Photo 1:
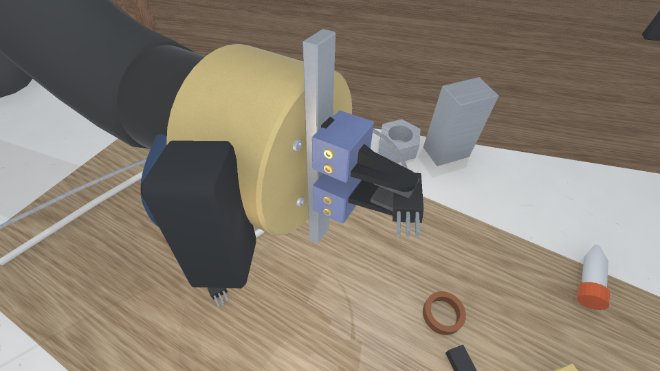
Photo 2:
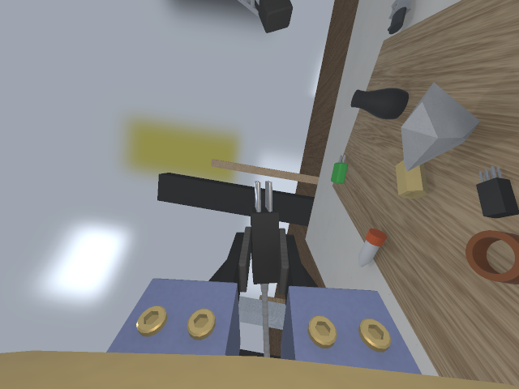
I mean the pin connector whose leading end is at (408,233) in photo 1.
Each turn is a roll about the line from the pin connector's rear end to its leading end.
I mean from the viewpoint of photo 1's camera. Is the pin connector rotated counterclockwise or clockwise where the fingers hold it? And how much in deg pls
7 deg counterclockwise

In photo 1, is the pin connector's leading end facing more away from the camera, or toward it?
toward

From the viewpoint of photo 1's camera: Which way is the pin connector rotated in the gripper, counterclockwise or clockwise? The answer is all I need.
counterclockwise
